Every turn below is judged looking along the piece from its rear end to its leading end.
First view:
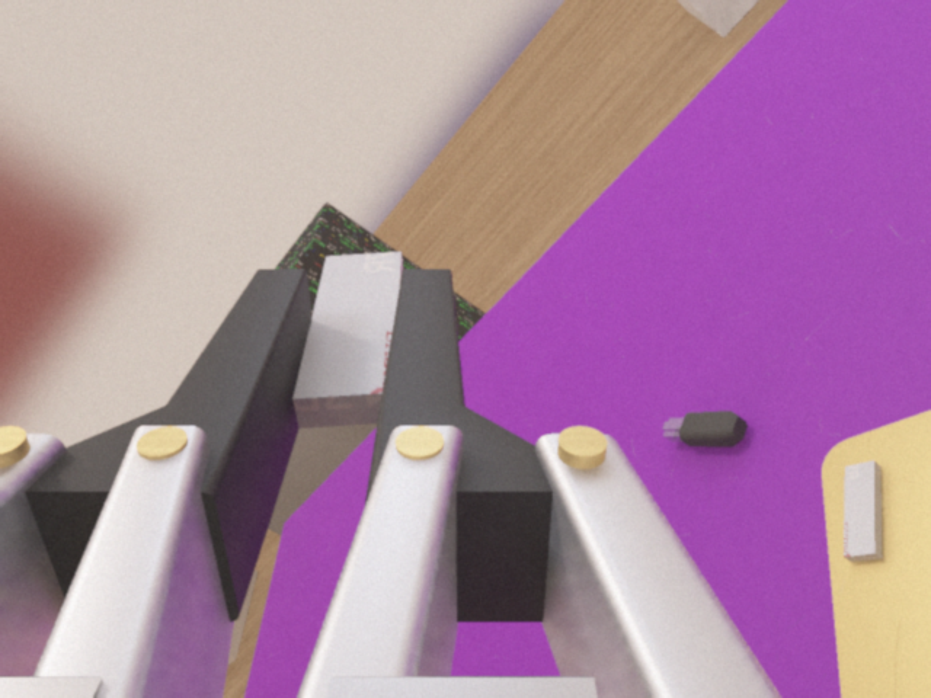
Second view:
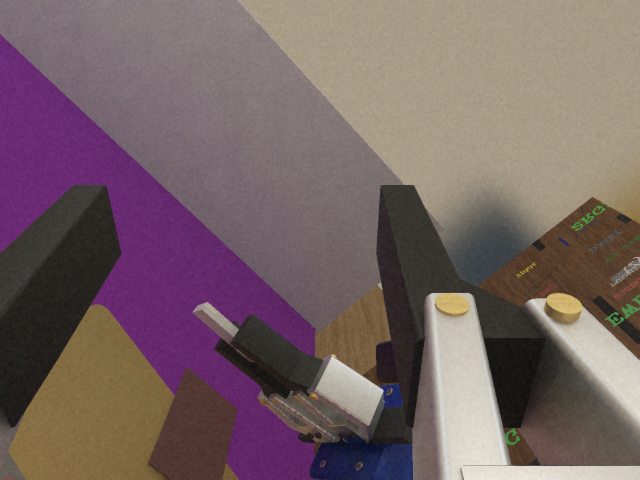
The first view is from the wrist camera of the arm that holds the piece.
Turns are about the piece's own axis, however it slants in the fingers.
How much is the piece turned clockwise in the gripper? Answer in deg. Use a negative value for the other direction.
-3
